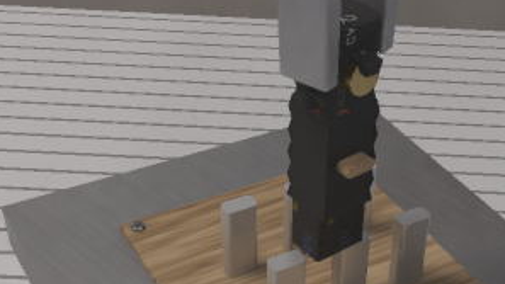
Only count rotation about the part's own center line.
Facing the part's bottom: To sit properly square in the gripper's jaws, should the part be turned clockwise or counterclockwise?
Clockwise

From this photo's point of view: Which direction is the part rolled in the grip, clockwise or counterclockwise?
Clockwise

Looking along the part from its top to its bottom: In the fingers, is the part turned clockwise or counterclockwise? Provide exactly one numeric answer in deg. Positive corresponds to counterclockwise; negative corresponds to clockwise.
-16

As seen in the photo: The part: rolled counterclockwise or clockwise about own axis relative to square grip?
Clockwise
